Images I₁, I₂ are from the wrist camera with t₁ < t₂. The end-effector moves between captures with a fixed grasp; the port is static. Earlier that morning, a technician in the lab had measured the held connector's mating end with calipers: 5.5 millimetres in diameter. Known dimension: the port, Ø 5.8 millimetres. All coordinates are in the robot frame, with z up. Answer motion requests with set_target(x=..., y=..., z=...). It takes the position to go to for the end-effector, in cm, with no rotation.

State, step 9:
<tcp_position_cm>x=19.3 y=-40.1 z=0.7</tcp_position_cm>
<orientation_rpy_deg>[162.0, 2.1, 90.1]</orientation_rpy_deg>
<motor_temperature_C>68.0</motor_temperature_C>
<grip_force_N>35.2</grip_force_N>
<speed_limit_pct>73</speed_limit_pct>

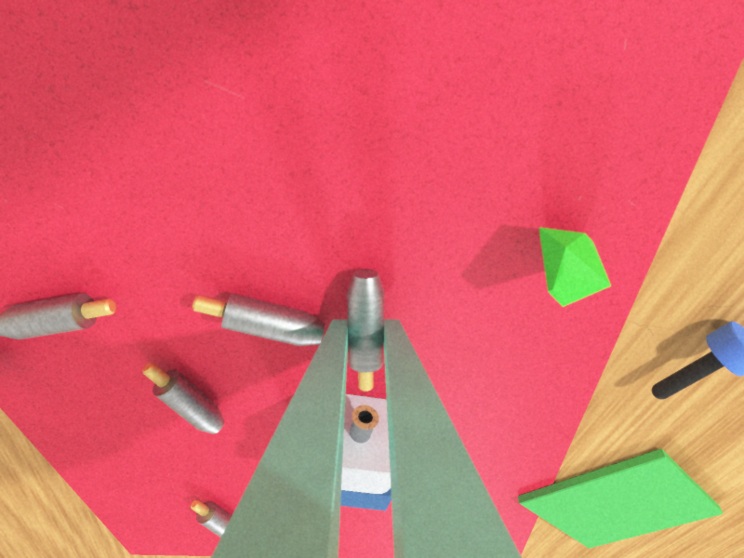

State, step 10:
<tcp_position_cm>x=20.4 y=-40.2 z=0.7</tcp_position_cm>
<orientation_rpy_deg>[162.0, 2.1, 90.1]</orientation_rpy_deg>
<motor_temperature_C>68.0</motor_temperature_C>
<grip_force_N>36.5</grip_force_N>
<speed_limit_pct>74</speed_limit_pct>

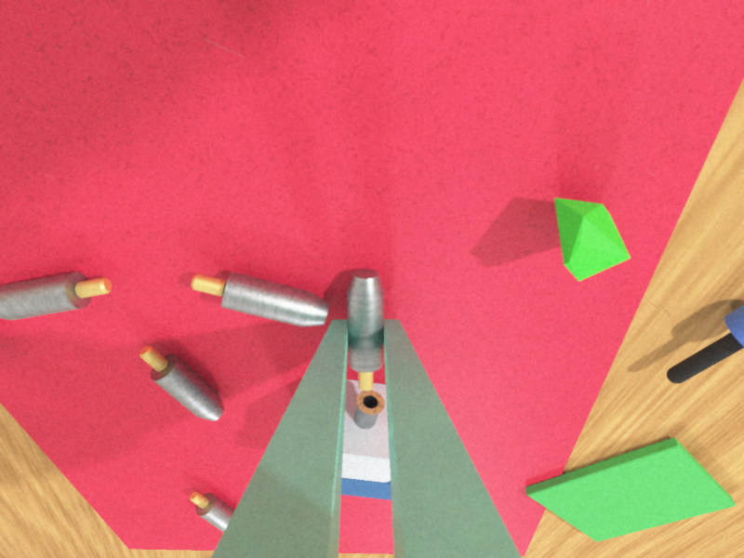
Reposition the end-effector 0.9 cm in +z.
set_target(x=20.4, y=-40.2, z=1.6)
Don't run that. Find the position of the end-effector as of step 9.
x=19.3 y=-40.1 z=0.7
